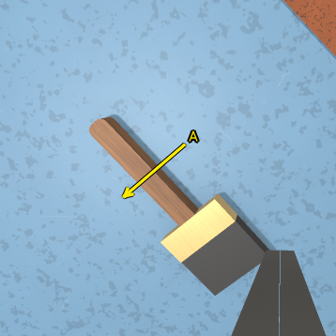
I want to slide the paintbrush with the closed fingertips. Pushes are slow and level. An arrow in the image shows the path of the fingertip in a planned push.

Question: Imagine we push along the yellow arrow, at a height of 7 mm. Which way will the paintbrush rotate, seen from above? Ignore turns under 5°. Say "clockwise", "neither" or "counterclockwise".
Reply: counterclockwise
